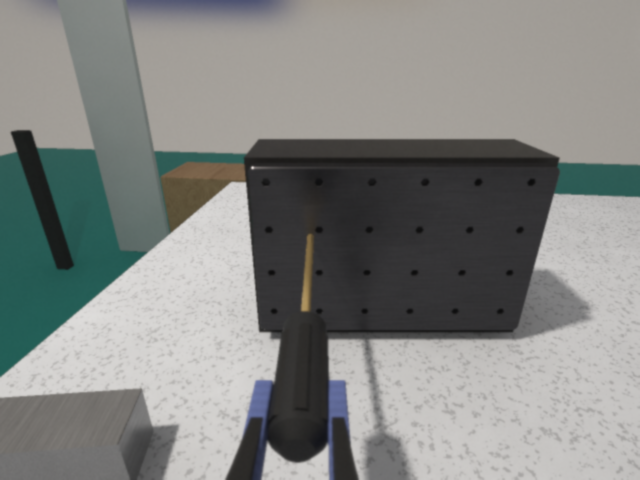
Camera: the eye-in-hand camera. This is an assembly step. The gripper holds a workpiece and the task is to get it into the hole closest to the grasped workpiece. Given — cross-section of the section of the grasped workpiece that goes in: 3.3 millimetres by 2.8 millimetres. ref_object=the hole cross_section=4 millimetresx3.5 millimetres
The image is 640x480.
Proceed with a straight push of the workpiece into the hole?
Not yet. Twist the workpiece 16° clockwise, as seen from its rear end. Shift the workpiece 4 mm right and 3 mm towards the camera. Then guide it straight in.

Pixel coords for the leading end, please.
[310, 236]

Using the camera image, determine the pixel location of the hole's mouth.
[319, 230]

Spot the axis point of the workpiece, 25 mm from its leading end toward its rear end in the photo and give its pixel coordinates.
[309, 260]

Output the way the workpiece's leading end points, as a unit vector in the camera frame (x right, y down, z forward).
[0.00, -0.43, 0.90]

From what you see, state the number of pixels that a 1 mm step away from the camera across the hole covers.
1.9

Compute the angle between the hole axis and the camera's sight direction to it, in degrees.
24

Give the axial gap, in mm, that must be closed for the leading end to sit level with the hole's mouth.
0 mm

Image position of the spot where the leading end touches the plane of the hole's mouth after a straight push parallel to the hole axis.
[310, 236]
